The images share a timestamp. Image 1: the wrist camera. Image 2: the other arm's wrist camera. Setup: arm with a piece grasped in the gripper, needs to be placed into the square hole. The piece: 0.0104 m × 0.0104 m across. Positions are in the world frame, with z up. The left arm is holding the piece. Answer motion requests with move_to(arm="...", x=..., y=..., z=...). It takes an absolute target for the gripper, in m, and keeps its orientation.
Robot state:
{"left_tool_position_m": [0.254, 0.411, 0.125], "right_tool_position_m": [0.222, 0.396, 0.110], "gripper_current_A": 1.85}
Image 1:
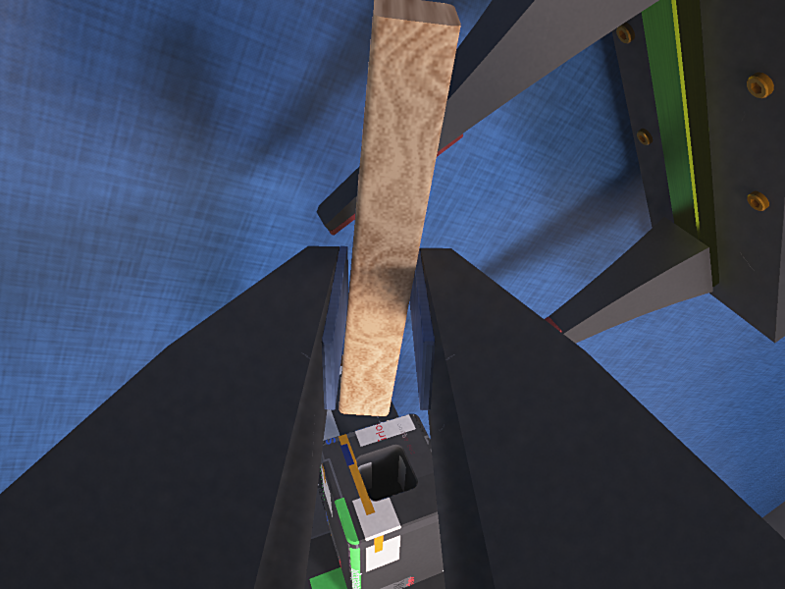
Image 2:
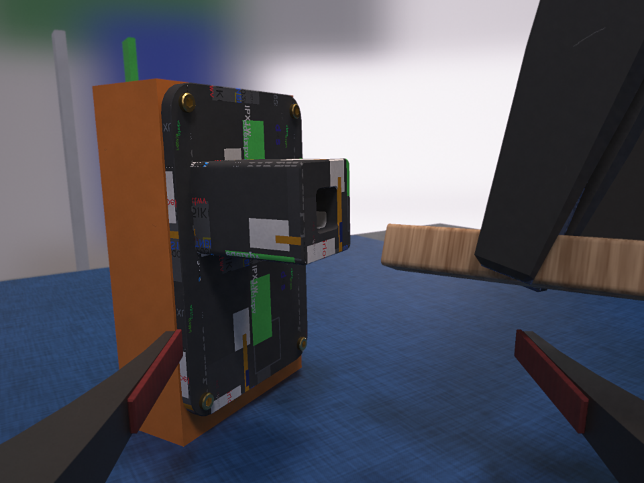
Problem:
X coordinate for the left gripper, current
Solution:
0.254 m
